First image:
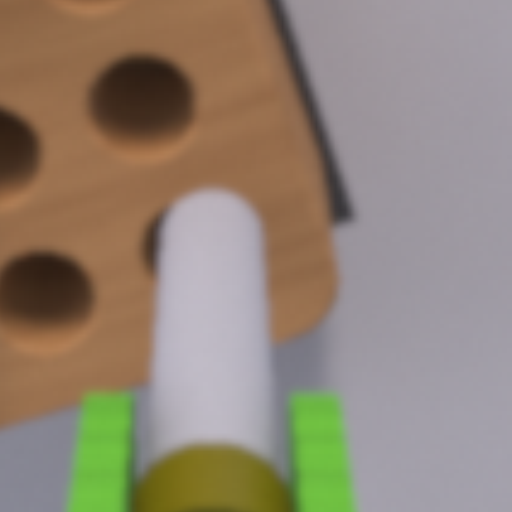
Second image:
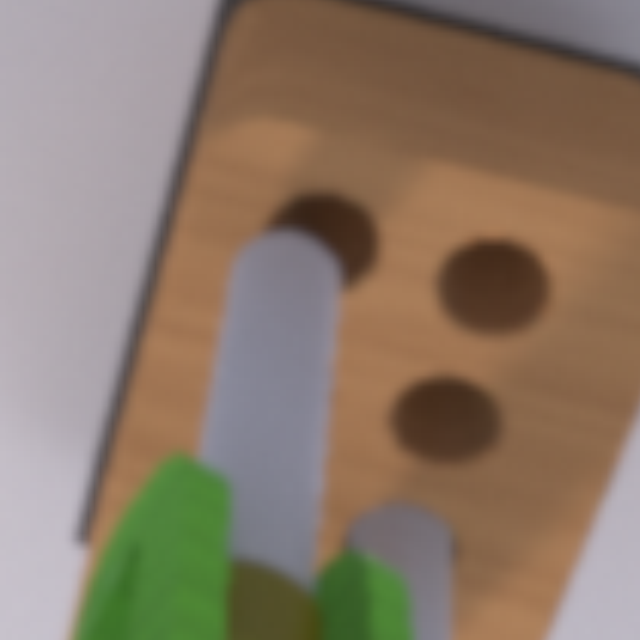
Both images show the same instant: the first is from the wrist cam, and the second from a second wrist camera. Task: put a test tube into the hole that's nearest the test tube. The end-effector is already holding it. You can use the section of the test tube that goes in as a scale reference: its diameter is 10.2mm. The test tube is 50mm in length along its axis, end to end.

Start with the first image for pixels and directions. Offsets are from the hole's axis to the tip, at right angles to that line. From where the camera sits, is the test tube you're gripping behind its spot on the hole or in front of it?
In front

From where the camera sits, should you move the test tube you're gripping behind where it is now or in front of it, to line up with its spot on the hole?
Behind

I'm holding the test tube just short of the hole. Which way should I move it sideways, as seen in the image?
Left.

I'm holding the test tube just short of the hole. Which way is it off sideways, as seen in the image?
Right.
